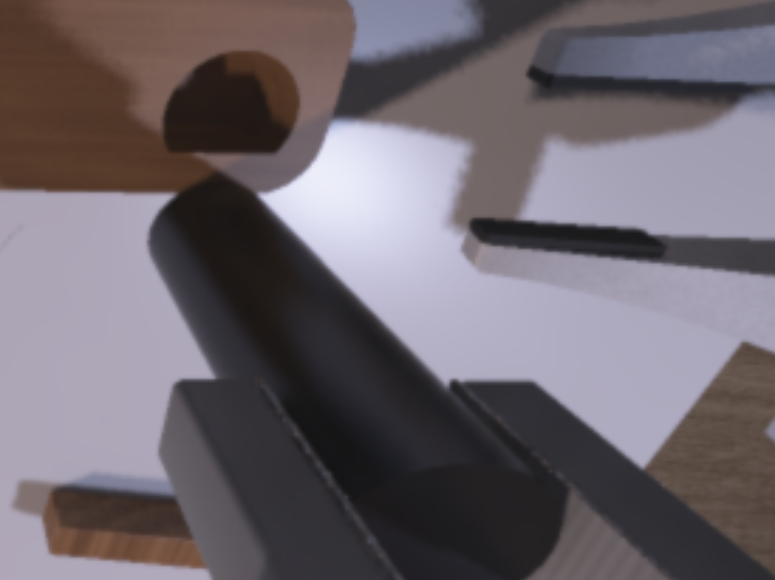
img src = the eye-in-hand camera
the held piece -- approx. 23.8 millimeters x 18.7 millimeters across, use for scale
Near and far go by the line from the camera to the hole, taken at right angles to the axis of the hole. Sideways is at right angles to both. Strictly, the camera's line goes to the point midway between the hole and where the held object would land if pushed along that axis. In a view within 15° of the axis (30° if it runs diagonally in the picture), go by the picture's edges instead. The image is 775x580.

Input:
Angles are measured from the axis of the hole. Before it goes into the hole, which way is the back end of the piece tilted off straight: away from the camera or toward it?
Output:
The back end is tilted 2° toward the camera.
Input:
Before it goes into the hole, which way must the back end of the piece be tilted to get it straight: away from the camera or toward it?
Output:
The back end must be tilted 2° away from the camera.
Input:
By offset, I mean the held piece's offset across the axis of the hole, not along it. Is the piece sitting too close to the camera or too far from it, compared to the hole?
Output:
Too far
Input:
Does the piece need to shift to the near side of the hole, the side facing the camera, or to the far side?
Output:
near
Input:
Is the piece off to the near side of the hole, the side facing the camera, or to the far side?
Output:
far
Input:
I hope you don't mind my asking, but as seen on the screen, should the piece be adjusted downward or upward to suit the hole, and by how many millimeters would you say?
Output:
Upward, 18 mm
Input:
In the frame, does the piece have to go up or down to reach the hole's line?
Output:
It has to go up in the frame.
